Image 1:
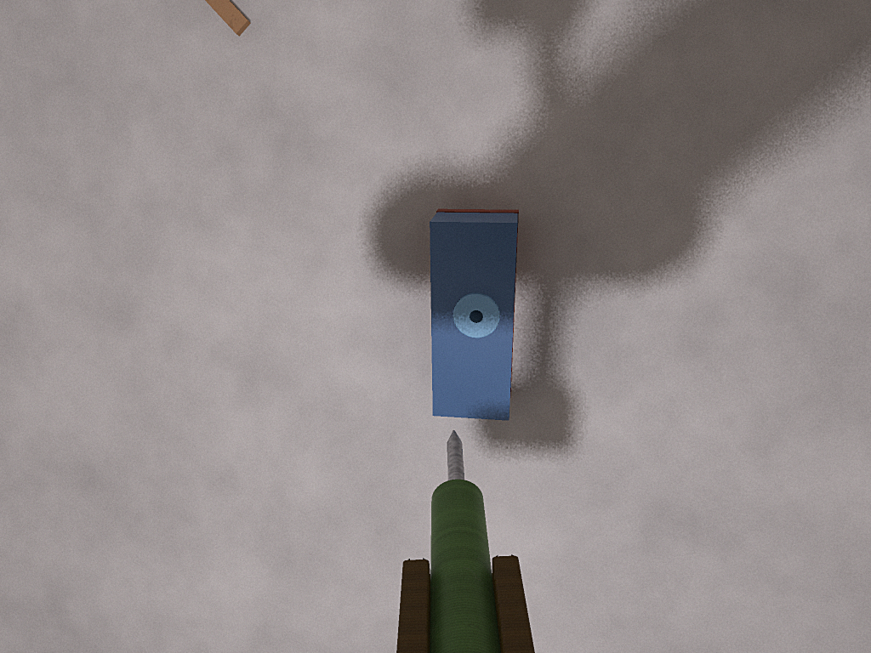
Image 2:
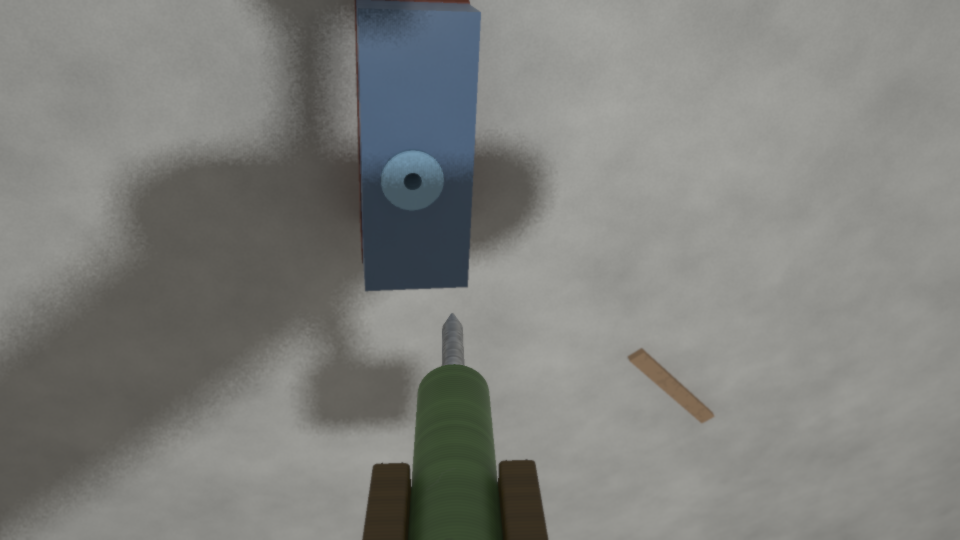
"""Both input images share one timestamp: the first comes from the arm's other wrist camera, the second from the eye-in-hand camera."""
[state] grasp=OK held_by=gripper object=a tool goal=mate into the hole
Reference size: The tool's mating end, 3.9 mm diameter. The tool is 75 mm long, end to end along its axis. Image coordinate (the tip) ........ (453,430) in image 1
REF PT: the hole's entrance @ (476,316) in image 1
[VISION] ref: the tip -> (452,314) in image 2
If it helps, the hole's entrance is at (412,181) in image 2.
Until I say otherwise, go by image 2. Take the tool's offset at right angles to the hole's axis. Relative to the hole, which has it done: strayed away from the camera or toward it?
toward
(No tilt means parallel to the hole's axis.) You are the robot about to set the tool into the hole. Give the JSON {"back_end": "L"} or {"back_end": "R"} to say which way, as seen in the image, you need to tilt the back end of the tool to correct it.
{"back_end": "R"}
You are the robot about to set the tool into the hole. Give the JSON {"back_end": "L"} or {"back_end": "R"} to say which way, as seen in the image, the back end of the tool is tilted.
{"back_end": "L"}
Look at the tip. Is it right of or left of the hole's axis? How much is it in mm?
Right, 0.6 mm
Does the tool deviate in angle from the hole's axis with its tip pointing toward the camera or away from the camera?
Away
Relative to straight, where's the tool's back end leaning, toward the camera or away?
It's leaning toward the camera.
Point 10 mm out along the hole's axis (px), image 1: (474,325)
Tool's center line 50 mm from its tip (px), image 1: (461,586)
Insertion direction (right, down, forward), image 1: [0.14, -0.36, 0.92]
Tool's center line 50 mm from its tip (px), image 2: (454,498)
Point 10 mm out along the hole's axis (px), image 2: (416,193)
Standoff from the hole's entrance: 82.4 mm
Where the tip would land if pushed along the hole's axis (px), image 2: (412,175)
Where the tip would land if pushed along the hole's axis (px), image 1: (476,321)
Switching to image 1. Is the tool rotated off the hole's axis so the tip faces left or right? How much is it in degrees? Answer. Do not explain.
Left, 8 deg
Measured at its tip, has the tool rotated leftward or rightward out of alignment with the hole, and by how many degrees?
Leftward, 8°
